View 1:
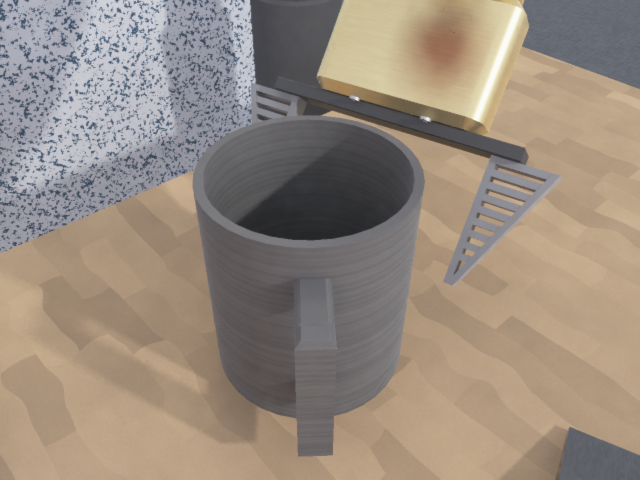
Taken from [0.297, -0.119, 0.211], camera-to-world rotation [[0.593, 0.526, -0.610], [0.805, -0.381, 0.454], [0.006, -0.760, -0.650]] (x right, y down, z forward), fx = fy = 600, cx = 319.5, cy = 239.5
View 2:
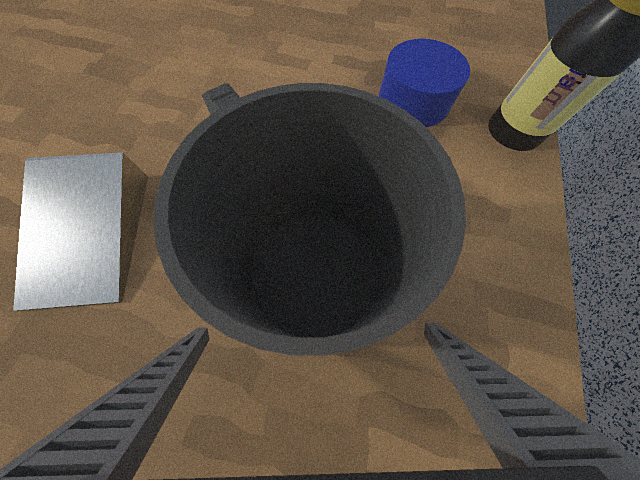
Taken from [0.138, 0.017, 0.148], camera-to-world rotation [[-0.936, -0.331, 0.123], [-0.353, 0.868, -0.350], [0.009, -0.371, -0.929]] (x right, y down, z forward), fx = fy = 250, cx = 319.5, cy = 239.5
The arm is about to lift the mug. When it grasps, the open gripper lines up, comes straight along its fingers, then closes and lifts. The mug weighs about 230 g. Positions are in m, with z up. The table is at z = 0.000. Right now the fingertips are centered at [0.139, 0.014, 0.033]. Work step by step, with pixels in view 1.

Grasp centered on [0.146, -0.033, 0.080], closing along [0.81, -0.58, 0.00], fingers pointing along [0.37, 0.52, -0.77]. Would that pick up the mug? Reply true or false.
Open fingertips: [269, 135] and [253, 297]
Their height above the table: 0.080 m
Way in: clear.
The fingers overlap it by 0.017 m from their tips.
Width at the pads: 0.074 m
Once gripped, the pads press on it about 15° from head-on.
Weight: about 230 g
Center of mass: [310, 289]
The pads can hold that.
Answer: true
